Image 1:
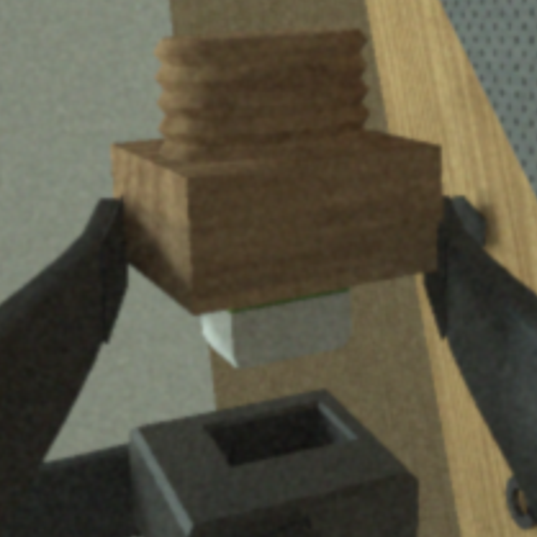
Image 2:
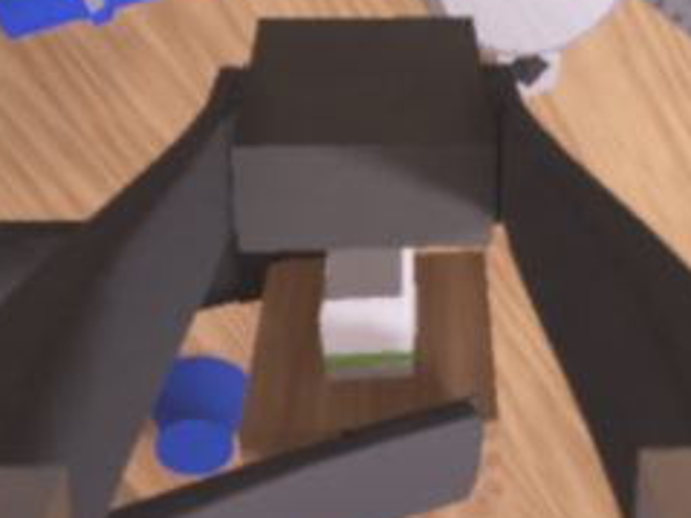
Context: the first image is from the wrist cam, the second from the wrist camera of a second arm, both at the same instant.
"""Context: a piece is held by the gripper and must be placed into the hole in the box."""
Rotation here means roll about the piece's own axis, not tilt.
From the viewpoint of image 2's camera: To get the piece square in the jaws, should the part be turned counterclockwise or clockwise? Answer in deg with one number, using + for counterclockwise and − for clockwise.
+24
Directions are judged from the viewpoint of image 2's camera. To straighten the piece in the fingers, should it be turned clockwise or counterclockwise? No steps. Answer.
Counterclockwise
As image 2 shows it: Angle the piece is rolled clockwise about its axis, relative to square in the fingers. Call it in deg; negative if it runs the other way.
+24
